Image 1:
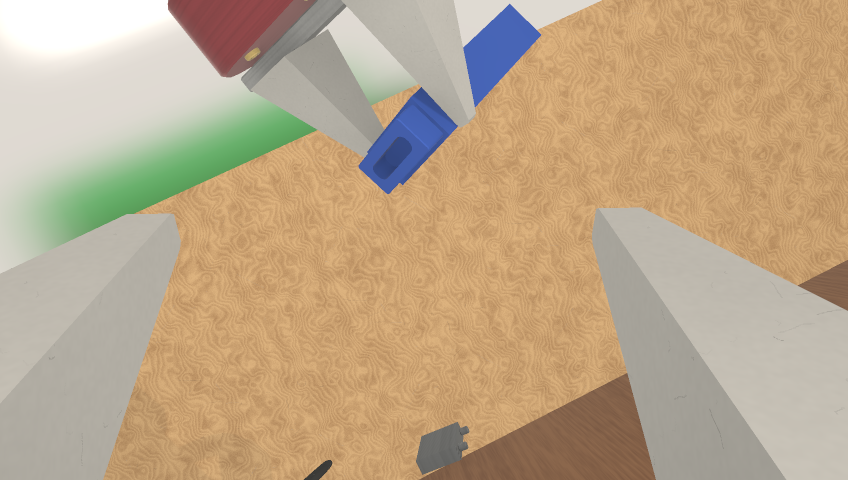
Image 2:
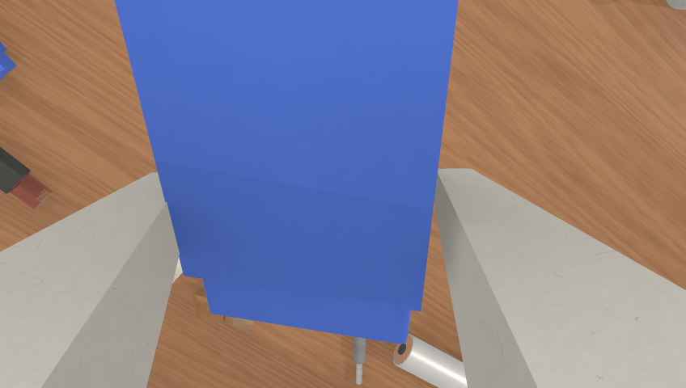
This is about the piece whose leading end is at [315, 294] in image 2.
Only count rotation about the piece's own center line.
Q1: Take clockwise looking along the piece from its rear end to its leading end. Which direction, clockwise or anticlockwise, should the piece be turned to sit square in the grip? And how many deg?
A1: anticlockwise, 12.4 deg
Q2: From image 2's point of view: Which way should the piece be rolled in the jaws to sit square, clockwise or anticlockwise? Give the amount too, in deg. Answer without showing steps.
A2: anticlockwise, 12.4 deg
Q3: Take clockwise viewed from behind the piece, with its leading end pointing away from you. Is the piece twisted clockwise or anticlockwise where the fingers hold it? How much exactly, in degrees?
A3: clockwise, 12.4 deg
